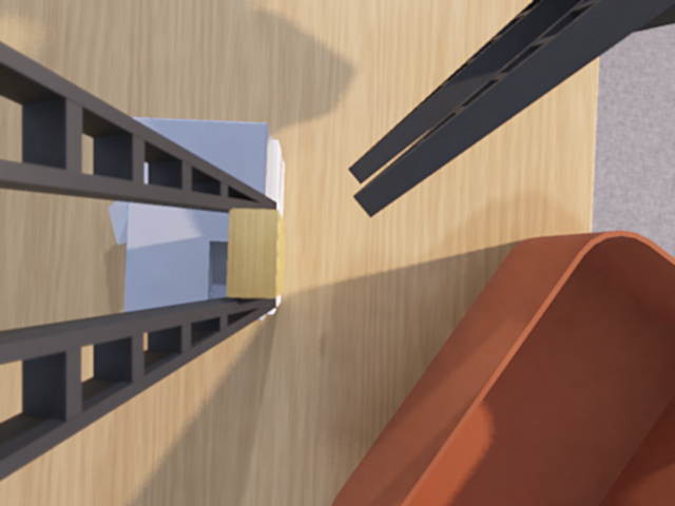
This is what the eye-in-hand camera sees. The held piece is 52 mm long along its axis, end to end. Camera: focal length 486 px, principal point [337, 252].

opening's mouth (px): [227, 274]
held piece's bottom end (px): [266, 258]
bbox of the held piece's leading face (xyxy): [247, 226, 285, 290]
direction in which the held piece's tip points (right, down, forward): [-0.07, 0.04, 1.00]

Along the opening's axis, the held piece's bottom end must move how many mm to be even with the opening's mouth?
Unclear from nearly end-on: probably 0 to 16 mm. A look from the side would settle it.
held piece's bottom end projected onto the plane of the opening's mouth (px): [268, 258]
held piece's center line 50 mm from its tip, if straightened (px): [251, 259]

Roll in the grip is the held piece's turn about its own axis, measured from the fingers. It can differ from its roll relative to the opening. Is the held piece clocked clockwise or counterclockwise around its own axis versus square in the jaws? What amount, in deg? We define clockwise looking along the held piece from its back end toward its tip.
clockwise, 1 degree

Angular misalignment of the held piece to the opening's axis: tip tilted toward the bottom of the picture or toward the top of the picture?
down

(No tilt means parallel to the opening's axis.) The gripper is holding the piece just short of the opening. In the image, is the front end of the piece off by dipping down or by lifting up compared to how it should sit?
down

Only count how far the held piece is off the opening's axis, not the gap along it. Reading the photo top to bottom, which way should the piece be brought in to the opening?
Toward the bottom

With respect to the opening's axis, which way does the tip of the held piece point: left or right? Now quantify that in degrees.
left, 1 degree

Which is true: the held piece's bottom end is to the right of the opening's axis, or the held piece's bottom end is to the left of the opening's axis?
right
